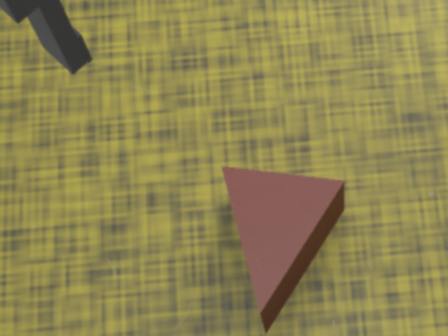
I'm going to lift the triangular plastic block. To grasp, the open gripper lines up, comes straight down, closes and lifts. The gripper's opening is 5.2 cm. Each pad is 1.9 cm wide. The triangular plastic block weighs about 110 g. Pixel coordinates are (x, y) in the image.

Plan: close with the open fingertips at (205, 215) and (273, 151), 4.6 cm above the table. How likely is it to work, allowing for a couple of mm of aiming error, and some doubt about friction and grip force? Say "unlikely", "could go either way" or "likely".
unlikely
